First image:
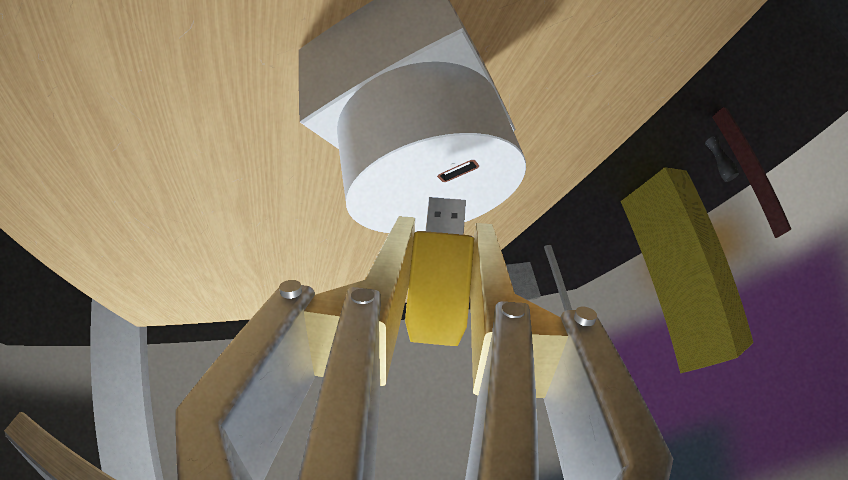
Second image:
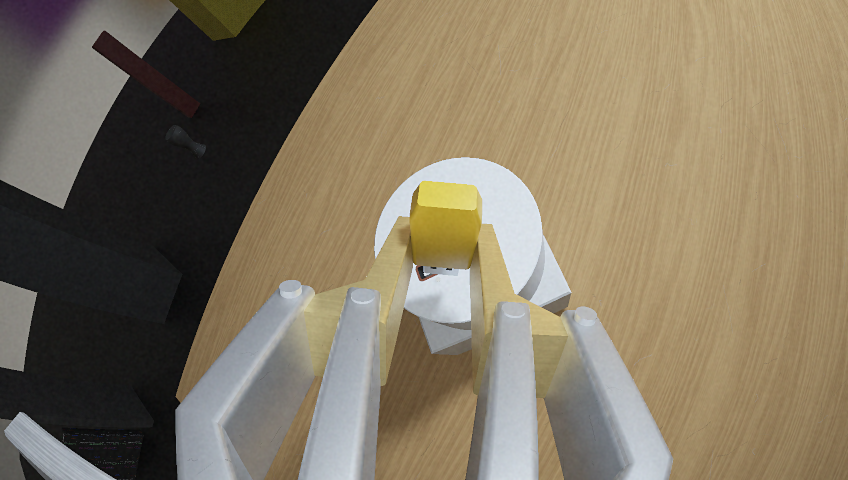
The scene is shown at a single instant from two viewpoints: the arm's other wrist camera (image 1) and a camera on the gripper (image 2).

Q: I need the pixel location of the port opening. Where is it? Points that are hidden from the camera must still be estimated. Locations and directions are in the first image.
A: [458, 171]
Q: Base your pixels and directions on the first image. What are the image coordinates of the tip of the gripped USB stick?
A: [447, 199]
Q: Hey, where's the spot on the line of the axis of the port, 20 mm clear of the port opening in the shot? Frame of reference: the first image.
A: [474, 221]
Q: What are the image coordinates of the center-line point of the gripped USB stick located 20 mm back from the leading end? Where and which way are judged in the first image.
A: [441, 261]
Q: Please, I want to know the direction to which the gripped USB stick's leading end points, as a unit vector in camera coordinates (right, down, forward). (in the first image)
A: [0.10, -0.98, 0.19]
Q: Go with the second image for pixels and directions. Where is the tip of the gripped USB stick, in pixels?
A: [441, 268]
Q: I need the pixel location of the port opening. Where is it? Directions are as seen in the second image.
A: [433, 267]
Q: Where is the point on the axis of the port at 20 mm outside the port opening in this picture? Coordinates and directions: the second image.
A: [415, 253]
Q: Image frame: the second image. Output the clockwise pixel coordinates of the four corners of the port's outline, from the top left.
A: [417, 267], [445, 254], [450, 266], [421, 279]
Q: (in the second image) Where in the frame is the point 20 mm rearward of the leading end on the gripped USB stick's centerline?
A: [443, 243]
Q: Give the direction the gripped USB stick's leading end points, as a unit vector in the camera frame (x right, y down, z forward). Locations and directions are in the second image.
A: [0.01, 0.46, 0.89]
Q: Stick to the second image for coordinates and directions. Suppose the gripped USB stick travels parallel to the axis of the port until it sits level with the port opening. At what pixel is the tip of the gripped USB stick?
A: [450, 276]
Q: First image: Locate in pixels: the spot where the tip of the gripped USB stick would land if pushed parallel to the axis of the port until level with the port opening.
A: [438, 169]
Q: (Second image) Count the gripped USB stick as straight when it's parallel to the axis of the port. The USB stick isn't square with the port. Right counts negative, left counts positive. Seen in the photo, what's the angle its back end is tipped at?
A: -19°
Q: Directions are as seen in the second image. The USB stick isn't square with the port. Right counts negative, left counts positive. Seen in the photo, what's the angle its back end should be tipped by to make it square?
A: 19°
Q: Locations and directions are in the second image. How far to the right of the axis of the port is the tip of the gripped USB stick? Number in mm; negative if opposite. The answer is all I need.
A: 6.8
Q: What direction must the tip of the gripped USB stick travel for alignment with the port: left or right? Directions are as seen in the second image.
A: Left
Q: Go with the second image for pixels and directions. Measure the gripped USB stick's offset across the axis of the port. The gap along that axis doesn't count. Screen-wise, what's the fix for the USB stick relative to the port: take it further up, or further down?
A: Take it further up on the screen.
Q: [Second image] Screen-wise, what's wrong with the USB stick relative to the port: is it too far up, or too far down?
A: It's too far down on the screen.
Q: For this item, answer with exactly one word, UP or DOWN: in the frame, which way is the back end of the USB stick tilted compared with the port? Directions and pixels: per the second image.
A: UP
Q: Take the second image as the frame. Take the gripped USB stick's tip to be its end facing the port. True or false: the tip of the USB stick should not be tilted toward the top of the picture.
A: False
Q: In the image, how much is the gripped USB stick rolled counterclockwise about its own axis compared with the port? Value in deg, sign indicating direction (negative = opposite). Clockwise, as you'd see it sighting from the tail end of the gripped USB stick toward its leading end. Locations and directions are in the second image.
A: -24
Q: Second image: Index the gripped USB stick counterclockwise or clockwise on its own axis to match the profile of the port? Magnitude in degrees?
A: 24 degrees counterclockwise
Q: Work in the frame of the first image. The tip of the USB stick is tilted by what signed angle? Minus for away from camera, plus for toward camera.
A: +8°
